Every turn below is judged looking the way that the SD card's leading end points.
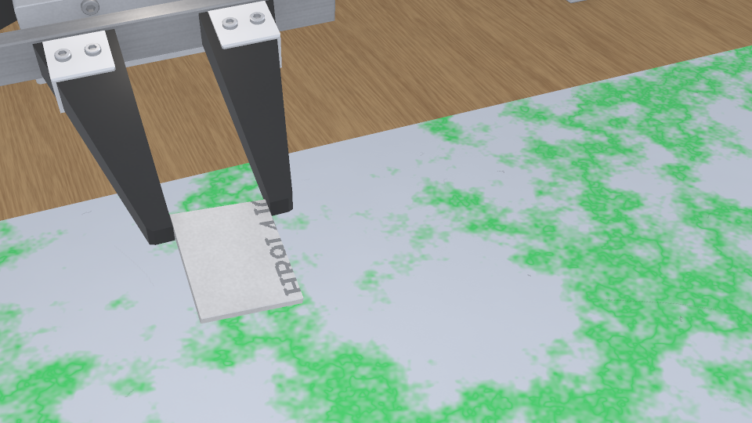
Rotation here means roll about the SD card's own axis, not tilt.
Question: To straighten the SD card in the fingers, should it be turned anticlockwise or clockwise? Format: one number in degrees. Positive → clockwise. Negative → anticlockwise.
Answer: 7
